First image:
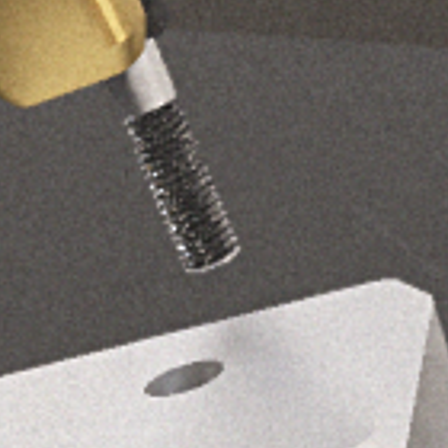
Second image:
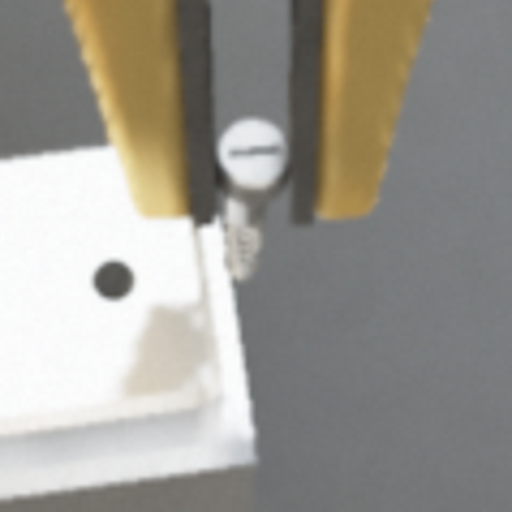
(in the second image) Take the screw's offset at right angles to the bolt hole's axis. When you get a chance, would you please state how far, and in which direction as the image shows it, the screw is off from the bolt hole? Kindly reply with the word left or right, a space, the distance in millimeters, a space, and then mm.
right 10.5 mm

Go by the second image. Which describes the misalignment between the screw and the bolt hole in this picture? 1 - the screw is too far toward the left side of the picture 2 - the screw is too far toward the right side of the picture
2

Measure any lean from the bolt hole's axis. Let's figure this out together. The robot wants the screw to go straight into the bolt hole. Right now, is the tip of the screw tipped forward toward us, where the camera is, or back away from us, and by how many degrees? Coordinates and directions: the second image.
Forward toward us, 6 degrees.

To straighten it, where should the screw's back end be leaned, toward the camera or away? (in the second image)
It should be leaned toward the camera.

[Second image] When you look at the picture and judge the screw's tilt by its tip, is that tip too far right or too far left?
The tip is too far left.

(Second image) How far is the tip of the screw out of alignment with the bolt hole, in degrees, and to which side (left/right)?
3 degrees, left

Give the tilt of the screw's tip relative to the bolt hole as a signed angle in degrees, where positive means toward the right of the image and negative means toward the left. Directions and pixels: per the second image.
-3°
